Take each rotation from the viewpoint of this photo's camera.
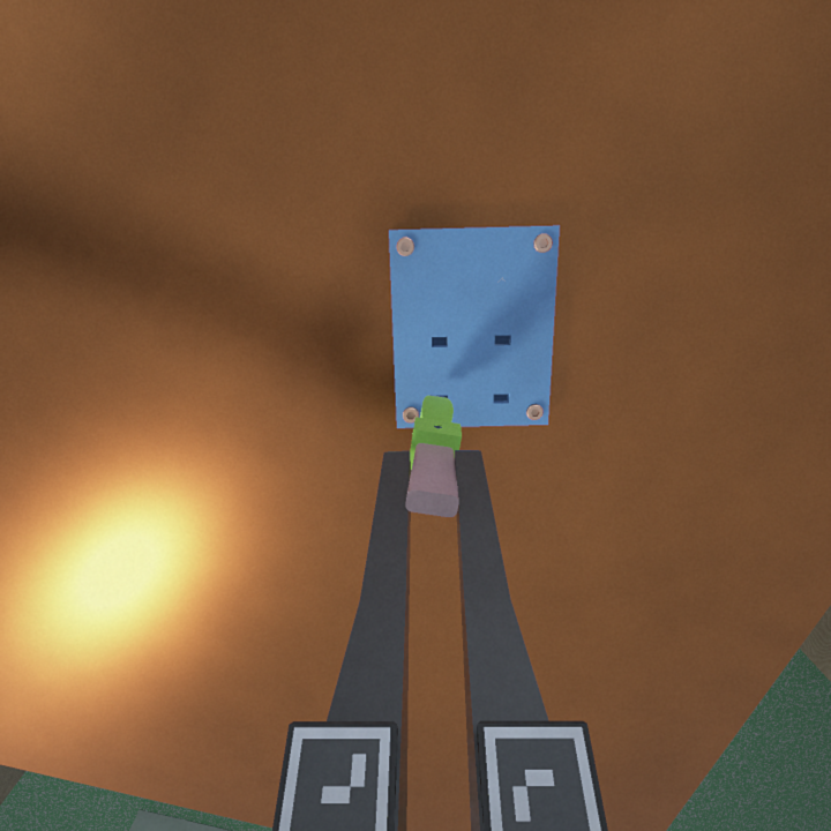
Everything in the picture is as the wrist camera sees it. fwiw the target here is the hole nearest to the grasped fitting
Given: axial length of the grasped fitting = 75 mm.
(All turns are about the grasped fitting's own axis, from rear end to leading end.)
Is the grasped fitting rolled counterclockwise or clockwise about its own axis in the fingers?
clockwise
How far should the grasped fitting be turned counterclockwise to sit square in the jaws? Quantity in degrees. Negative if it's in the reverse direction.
10
